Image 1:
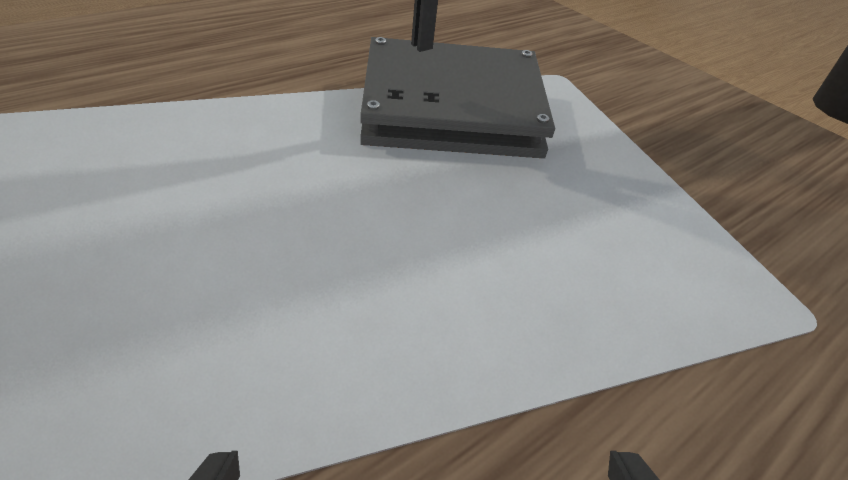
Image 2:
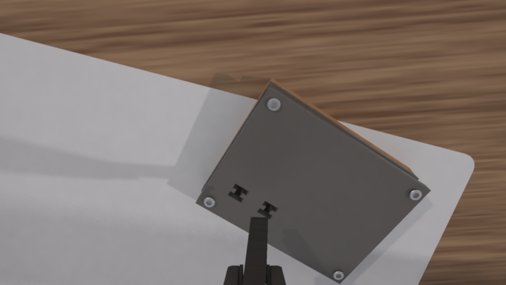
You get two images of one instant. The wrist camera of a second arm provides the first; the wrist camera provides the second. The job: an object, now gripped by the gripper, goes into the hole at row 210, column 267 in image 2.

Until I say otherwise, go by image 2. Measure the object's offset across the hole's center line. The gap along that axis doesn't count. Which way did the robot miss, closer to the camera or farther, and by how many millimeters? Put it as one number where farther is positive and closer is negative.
-7 mm

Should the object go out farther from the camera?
Yes

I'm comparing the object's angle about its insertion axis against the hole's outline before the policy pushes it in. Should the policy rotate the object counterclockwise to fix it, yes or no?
No.

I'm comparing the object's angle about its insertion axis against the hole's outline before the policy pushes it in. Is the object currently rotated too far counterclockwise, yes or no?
Yes.

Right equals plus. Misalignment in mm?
-3 mm

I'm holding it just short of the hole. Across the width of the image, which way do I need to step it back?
To the right.

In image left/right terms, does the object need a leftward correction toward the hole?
No
